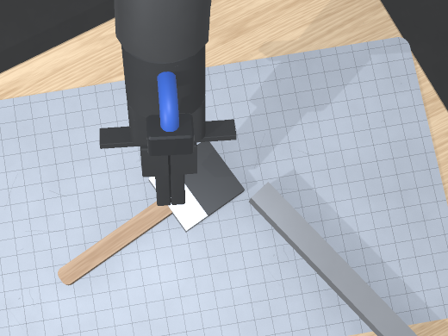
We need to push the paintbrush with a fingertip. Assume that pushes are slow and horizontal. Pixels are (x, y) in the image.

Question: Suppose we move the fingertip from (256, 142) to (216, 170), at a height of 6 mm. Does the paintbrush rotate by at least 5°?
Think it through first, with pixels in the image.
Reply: In the image, it goes mostly left.
The center of mass is at (167, 205).
The push's line passes through the center of mass.
Pushing left, through the center of mass, slides it with almost no turn.
Answer: No
